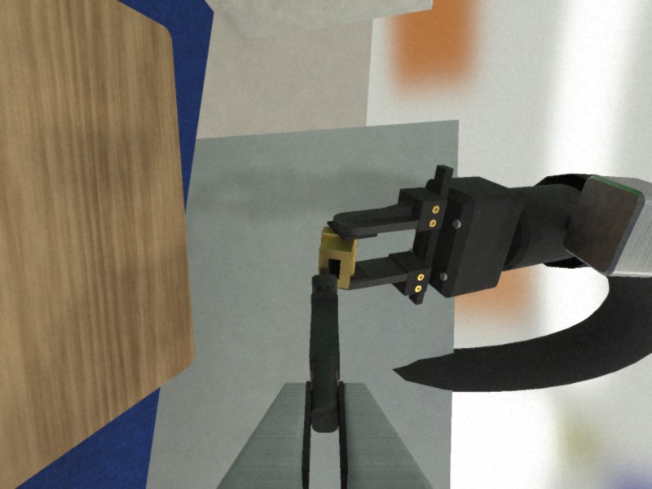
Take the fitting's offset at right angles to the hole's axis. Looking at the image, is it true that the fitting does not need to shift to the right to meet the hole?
No
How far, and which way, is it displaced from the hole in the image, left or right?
3 mm left
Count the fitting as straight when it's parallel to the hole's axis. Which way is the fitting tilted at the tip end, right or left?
Left
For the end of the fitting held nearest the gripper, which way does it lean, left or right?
right
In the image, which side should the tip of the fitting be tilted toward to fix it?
Right
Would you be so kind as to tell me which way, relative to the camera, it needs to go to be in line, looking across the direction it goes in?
Toward the camera
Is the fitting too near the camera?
No
